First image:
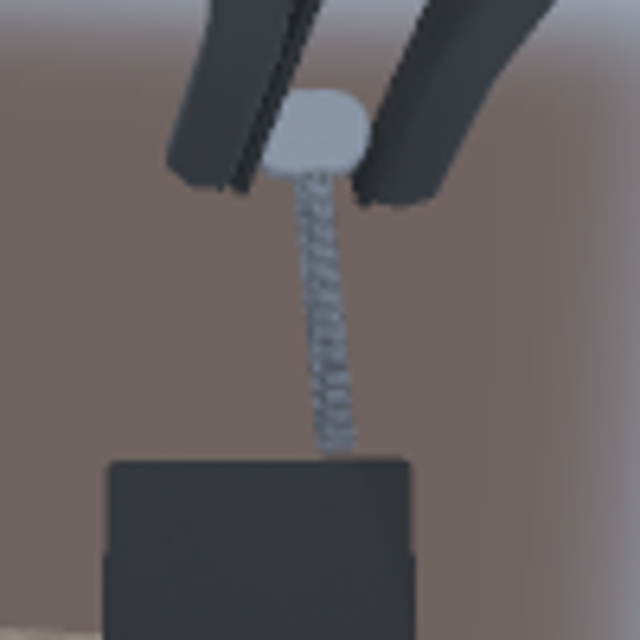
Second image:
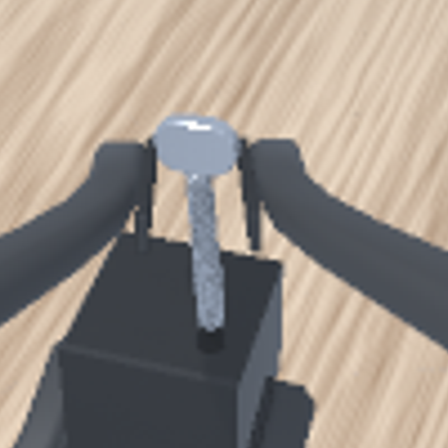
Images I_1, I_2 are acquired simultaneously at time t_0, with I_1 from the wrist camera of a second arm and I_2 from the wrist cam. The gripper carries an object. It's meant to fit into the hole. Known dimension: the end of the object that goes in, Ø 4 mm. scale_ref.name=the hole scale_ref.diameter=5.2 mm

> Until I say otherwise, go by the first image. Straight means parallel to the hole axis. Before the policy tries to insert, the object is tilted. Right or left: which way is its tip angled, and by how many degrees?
Right, 4.0 degrees
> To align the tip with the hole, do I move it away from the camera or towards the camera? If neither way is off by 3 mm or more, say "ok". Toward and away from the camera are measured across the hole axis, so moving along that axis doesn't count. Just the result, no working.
ok
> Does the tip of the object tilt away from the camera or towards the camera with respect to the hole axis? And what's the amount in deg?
Towards, 1.2°
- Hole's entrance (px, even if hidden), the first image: [340, 472]
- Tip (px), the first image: [336, 448]
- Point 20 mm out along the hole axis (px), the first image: [337, 267]
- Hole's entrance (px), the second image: [211, 340]
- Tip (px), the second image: [211, 320]
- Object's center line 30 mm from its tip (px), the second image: [197, 155]
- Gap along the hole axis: 2.6 mm
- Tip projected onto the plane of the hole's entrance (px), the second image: [211, 333]
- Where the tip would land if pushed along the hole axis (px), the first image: [336, 475]
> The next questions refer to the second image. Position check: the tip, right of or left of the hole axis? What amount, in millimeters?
Right, 0.1 mm
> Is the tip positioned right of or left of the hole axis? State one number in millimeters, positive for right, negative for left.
0.1
